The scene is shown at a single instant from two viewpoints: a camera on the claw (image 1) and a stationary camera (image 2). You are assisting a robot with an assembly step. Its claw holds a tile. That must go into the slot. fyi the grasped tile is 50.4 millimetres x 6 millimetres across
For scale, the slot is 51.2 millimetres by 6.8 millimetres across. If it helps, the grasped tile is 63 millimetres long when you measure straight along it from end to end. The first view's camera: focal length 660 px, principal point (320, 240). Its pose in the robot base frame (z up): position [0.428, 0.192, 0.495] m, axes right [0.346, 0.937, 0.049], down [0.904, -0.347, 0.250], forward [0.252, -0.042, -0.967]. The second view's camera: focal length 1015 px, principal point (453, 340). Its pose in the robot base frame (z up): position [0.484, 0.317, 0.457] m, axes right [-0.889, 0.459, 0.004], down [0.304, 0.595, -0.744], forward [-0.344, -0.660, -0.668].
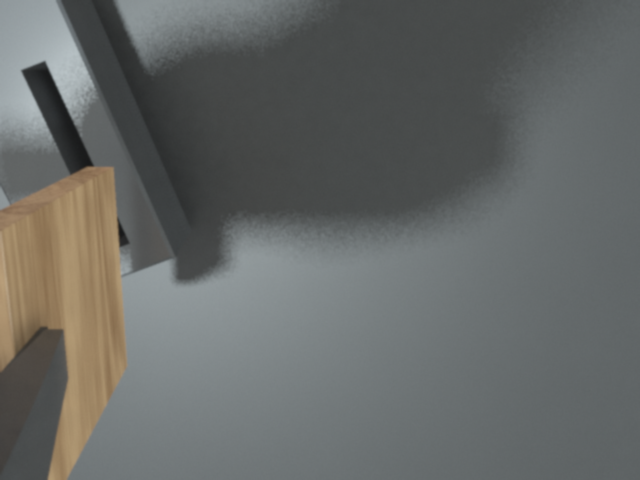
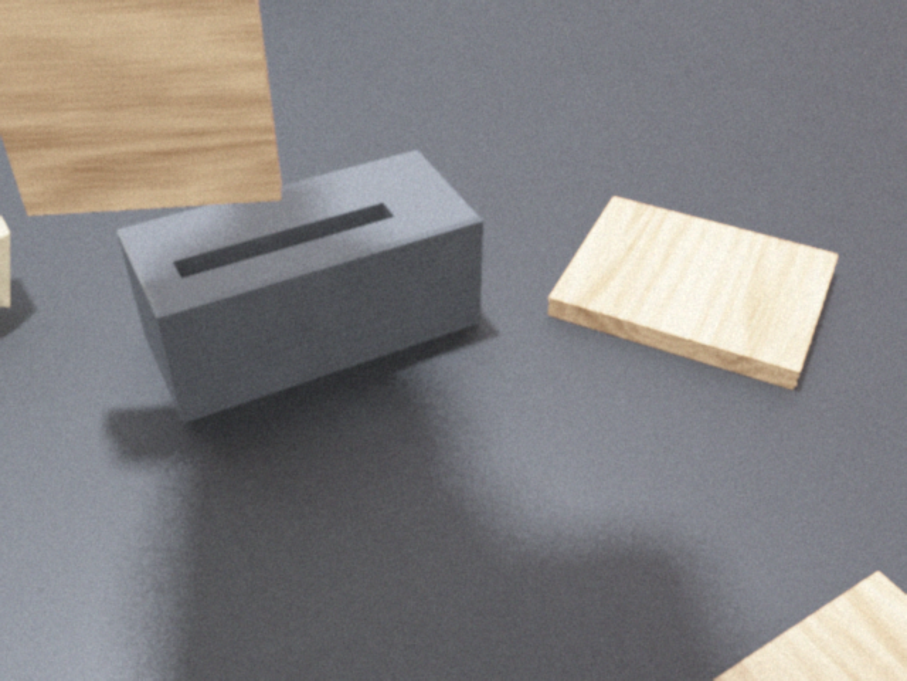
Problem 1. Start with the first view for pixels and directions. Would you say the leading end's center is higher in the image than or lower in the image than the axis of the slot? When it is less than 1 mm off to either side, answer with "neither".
lower

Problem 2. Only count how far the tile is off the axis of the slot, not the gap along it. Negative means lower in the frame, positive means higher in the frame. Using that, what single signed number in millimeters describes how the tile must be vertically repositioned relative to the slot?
+24.2 mm

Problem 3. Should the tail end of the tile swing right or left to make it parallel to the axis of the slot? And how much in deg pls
0 degrees

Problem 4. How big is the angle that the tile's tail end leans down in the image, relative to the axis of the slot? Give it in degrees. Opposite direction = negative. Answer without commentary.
0

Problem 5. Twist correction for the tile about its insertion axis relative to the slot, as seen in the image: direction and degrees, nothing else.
counterclockwise 21°

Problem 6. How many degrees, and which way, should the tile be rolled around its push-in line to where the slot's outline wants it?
21° counterclockwise.

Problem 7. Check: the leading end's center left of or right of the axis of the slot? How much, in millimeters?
right, 11.2 mm

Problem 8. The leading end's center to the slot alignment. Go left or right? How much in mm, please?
left, 11.2 mm
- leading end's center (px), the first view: (108, 270)
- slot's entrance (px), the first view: (77, 160)
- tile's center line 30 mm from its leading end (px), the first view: (69, 314)
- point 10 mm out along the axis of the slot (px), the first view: (64, 165)
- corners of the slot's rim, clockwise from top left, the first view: (20, 70), (45, 60), (130, 243), (107, 252)
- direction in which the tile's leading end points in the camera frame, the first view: [-0.05, -0.25, 0.97]
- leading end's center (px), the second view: (157, 200)
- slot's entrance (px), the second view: (286, 238)
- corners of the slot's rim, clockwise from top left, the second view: (172, 261), (383, 202), (395, 216), (181, 278)
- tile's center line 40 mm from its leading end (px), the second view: (115, 12)
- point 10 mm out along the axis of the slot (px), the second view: (282, 202)
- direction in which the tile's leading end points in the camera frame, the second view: [0.00, 0.74, 0.67]
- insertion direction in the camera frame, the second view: [0.00, 0.74, 0.67]
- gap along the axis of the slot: 19.9 mm
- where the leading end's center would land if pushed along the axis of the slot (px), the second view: (174, 276)
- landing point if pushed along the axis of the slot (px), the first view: (127, 248)
